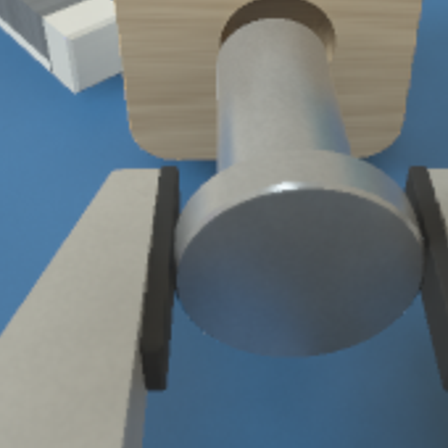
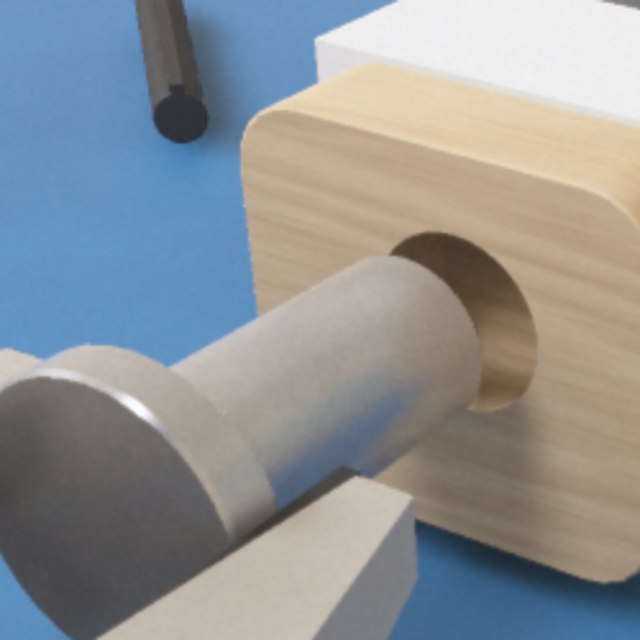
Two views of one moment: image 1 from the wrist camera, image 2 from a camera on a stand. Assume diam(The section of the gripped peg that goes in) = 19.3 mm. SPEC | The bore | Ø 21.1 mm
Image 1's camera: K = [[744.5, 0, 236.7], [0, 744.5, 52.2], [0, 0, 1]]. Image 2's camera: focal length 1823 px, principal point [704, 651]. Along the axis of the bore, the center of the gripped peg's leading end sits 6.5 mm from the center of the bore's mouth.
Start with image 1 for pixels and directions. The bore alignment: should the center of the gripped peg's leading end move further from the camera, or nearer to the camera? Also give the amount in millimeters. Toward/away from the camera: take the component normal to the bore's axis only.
Further, 1 mm
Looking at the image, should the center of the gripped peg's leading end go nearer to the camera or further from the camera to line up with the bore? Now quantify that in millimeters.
Further, 1 mm
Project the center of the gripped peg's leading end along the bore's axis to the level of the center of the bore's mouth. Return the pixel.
[270, 42]
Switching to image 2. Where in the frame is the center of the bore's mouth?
[457, 323]
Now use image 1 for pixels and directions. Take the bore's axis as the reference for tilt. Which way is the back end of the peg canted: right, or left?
It's canted right.
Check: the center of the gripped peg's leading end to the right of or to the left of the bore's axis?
Left
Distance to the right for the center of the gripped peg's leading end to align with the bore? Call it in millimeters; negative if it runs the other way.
1
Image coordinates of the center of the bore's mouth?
[277, 44]
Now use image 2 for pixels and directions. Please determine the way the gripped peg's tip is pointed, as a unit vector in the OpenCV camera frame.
[0.45, -0.49, 0.75]
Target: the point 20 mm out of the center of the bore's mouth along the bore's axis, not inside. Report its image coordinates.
[345, 400]
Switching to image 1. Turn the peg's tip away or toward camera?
toward
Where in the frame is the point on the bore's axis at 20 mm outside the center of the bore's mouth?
[284, 116]
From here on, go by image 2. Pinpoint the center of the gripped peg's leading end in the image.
[411, 338]
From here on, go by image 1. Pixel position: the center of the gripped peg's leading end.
[271, 63]
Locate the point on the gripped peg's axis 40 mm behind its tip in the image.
[294, 233]
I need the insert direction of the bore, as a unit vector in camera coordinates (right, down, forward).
[-0.01, -0.58, 0.82]
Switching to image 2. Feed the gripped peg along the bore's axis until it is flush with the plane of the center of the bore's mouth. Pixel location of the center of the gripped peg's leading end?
[446, 315]
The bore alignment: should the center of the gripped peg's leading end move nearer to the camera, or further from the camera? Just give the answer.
Nearer
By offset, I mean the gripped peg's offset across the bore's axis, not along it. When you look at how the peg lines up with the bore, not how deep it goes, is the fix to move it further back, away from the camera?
No
